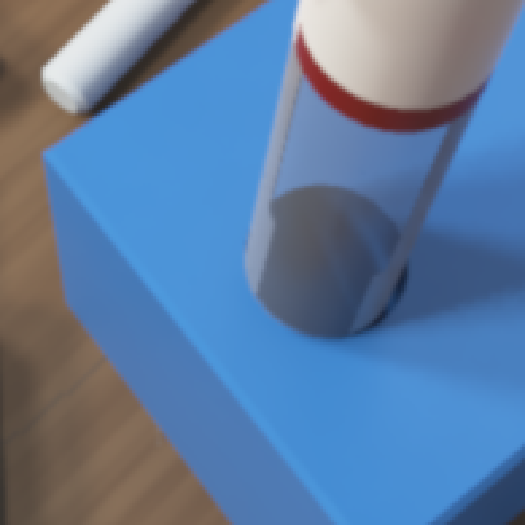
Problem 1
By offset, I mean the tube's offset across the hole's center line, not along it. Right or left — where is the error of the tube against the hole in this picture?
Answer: Left
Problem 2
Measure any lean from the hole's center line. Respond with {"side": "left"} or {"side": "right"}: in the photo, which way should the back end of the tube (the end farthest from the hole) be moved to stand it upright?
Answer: {"side": "left"}
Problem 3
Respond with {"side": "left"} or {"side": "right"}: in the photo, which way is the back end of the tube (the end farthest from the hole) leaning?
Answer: {"side": "right"}
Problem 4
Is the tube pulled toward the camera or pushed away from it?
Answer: pulled
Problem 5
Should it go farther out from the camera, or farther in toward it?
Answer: Farther out from the camera, 1 mm.
